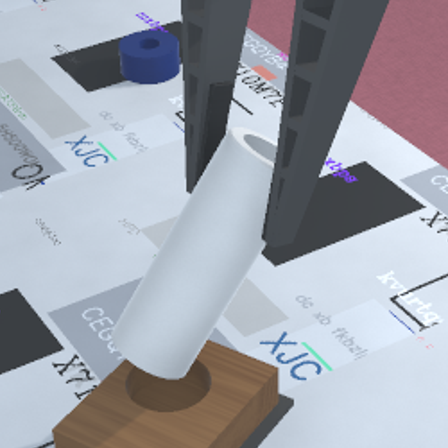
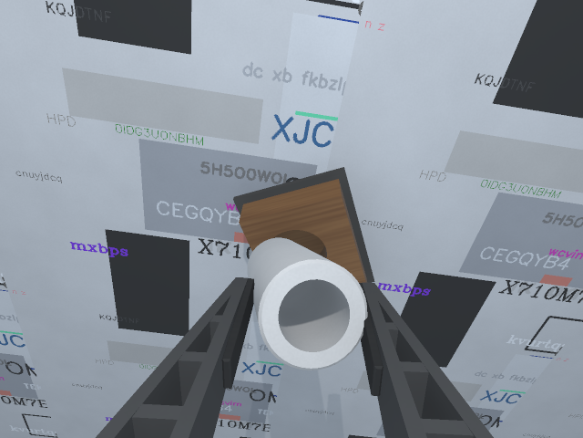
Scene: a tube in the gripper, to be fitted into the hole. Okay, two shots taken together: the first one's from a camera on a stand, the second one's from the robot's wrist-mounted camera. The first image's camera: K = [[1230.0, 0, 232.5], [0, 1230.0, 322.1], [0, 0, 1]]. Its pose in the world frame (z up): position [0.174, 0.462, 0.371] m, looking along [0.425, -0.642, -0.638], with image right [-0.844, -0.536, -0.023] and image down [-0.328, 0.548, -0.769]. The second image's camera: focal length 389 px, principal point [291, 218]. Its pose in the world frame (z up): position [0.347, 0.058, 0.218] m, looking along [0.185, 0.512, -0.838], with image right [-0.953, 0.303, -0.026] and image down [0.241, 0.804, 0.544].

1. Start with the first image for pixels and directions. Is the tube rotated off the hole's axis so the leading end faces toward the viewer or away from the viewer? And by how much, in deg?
10° toward

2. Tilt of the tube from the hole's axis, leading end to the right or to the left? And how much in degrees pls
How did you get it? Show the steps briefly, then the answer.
Leading end at [149, 351]
50 mm back along its center line: [212, 246]
If it were straight, that would be at [140, 246]
The difference has a component of 72.2 px to the right
At about 2.75 px/mm, that's 72.2 / 2.75 = 26.3 mm
Its tail end leans asin(26.3 / 50) = 32° that way, so its leading end points to the left
=> 32° left

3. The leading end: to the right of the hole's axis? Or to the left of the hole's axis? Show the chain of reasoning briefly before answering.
Leading end at [149, 351], hole at [168, 382]
Gap along the axis ≈ 10.3 mm
Pushed straight in, it lands at [151, 371]
Its miss has a component of 16.3 px to the left
Scale that way ≈ 2.58 px/mm
Offset = 16.3 / 2.58 = 6.3 mm
=> Left

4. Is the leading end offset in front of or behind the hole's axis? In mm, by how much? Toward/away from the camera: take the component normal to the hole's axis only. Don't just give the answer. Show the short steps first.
The first image: leading end at [149, 351], hole at [168, 382]
The second image: leading end at [278, 268], hole at [296, 255]
Let g be the gap along the axis, d the offset away from the first image's camera, and s the offset to the right in the first image
s ≈ -6.3 mm
In the first image it looks 12.3 mm out along the axis: 0.74 g + 0.67 d + 0.01 s = 12.3
In the second image it looks 7.5 mm out along the axis: 0.62 g - 0.43 d - 0.65 s = 7.5
Solving: g = 10.4 mm, d = 7.0 mm
=> 7.0 mm behind
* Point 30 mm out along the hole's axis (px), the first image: [163, 322]
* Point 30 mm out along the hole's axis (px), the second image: [295, 293]
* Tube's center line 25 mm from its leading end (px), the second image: [284, 276]
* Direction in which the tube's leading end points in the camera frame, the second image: [-0.15, -0.02, 0.99]
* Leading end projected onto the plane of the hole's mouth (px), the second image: [279, 256]
